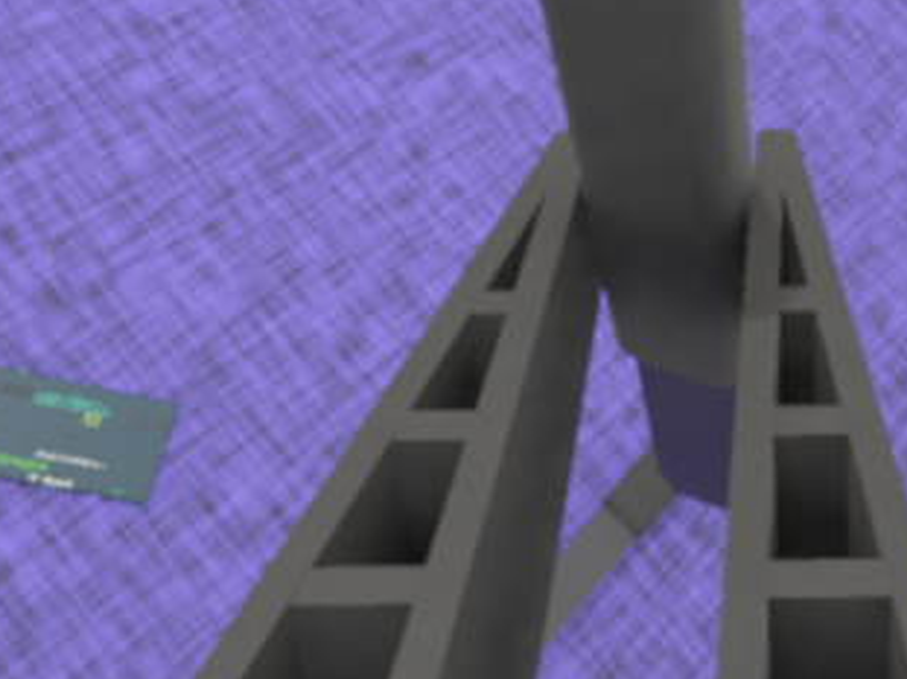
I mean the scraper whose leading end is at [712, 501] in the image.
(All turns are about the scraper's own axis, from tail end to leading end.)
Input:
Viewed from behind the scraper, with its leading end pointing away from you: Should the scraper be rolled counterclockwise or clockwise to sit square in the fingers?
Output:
Counterclockwise
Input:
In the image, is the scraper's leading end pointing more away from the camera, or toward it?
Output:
Away
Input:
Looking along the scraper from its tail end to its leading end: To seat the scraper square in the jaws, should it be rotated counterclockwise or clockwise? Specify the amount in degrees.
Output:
20° counterclockwise
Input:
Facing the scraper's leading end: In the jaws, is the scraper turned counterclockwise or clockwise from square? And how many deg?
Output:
20° counterclockwise
